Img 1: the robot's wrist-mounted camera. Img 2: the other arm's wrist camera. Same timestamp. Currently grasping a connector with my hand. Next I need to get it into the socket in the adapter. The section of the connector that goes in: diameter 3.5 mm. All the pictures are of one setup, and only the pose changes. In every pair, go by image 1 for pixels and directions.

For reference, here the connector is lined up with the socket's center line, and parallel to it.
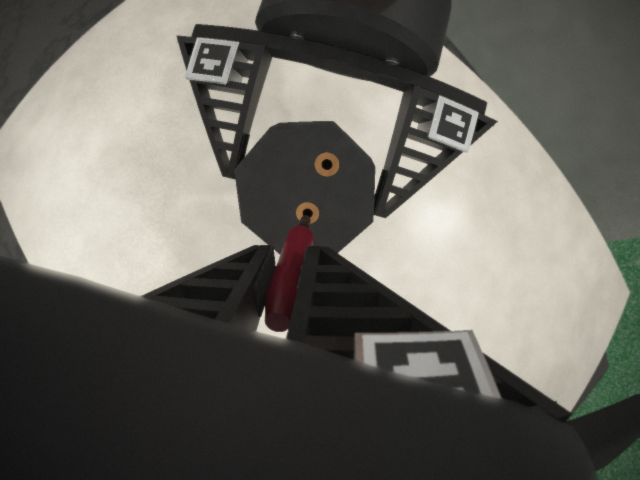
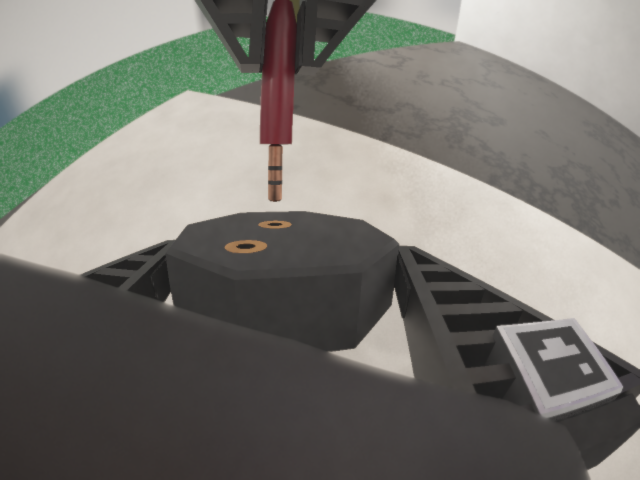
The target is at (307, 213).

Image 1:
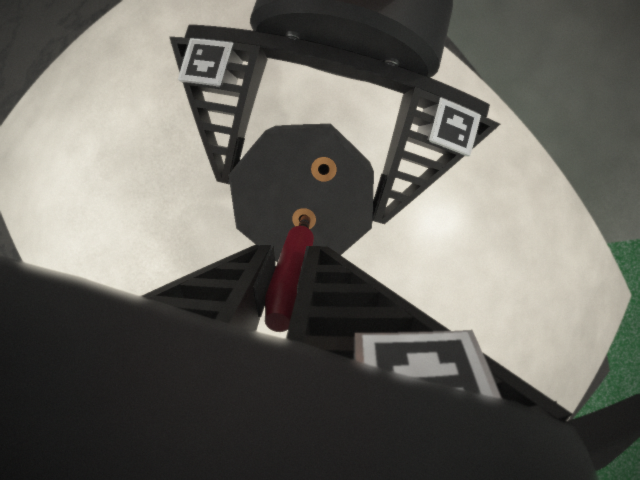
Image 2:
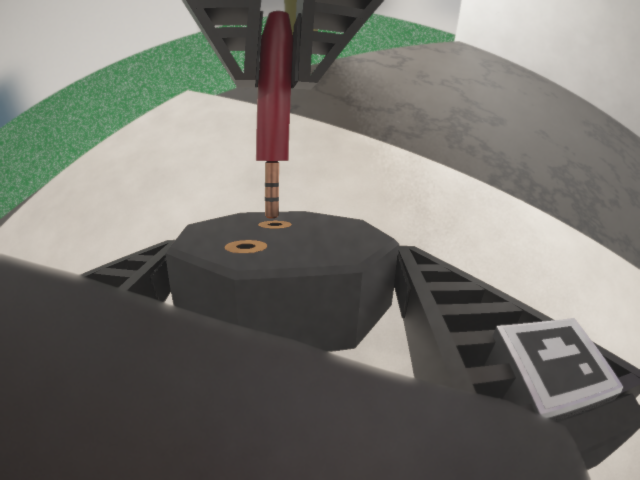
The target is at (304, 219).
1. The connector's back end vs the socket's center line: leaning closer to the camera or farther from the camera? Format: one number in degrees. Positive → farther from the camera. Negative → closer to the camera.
0

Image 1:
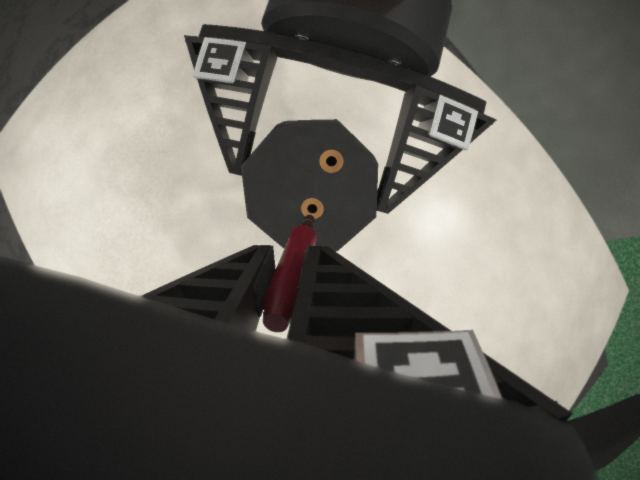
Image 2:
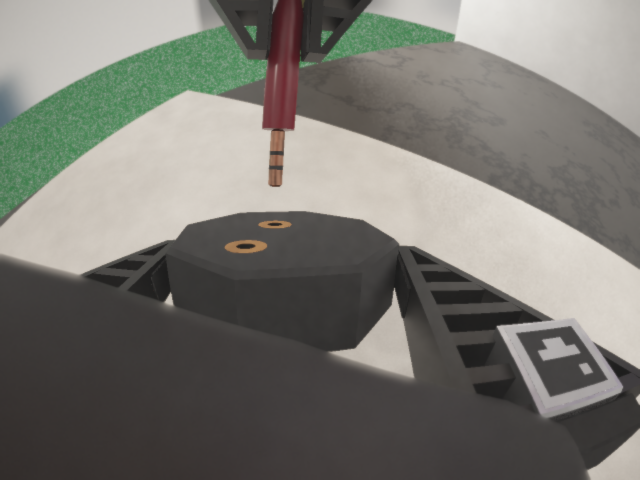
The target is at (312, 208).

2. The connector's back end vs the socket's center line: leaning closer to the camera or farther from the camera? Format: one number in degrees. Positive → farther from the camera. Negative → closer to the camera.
+1

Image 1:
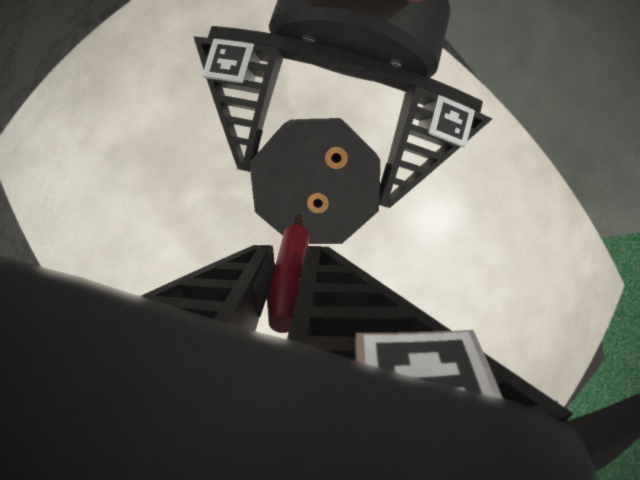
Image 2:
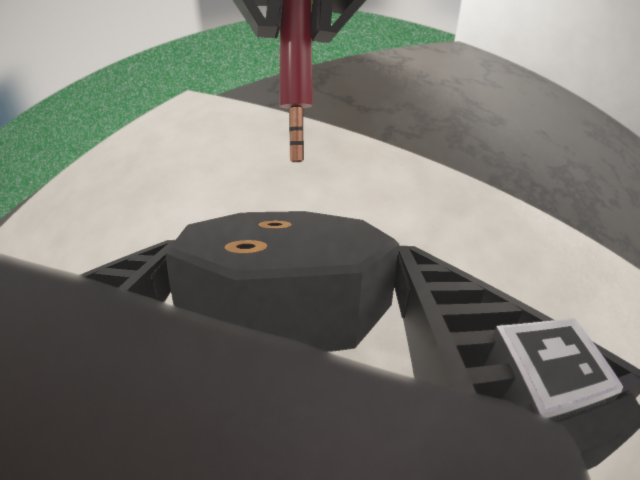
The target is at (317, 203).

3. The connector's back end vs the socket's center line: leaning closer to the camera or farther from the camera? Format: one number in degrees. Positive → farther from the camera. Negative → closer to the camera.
0

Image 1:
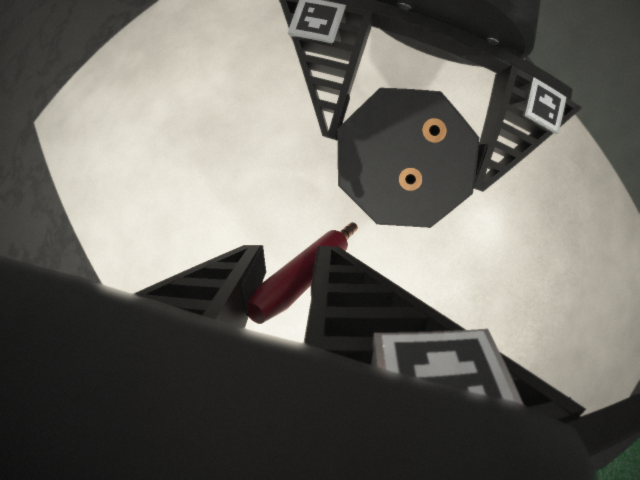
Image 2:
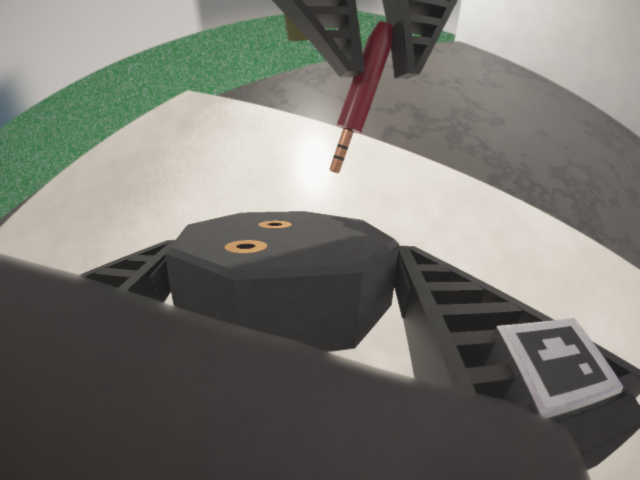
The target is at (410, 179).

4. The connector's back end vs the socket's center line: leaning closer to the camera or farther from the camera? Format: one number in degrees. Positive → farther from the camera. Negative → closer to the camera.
-2
